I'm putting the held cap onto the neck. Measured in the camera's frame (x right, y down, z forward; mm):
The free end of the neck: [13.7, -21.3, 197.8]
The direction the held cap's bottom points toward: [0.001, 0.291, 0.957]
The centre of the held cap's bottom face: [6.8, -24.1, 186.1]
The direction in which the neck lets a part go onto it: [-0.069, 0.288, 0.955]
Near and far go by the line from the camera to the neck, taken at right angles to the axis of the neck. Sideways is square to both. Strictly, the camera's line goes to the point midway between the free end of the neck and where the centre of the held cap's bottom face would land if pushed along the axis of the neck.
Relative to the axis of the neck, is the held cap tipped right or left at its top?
Left

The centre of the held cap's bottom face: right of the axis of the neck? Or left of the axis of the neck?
Left

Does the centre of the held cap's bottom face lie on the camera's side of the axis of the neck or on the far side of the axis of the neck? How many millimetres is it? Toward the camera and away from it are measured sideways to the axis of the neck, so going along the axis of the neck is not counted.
Camera's side, 3 mm
